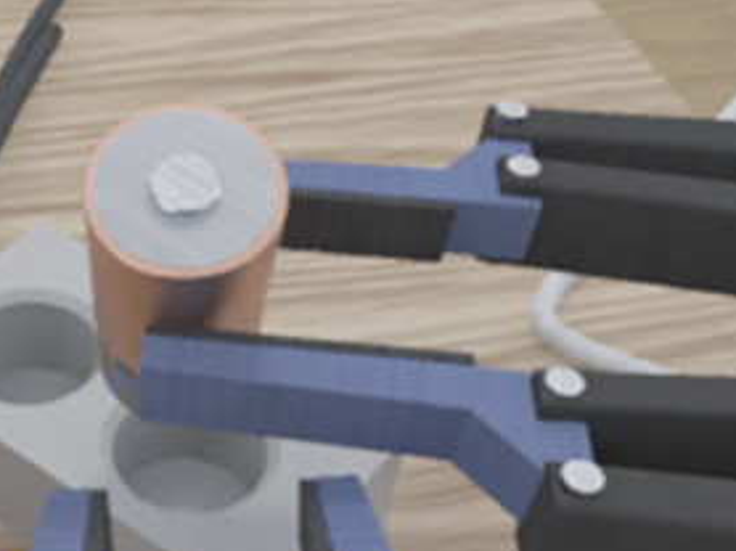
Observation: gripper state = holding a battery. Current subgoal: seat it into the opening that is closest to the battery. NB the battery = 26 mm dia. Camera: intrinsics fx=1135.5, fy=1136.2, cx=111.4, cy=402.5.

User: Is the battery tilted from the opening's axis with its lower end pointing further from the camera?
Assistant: Yes
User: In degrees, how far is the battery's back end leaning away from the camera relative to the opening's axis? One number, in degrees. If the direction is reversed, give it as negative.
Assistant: -20
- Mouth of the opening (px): (190, 443)
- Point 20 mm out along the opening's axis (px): (197, 367)
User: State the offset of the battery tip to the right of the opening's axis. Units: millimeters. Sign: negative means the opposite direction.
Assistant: -3.8
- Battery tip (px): (175, 352)
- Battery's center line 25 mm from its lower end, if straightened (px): (183, 236)
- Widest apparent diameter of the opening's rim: 158 px
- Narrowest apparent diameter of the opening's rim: 120 px
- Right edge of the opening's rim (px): (269, 449)
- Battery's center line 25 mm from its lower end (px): (179, 281)
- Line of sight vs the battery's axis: 25°
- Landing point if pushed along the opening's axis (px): (169, 441)
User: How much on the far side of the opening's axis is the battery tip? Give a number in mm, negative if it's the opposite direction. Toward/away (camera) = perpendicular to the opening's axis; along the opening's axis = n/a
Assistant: 0.1
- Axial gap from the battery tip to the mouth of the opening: 22.9 mm
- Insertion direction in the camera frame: [-0.01, 0.67, 0.75]
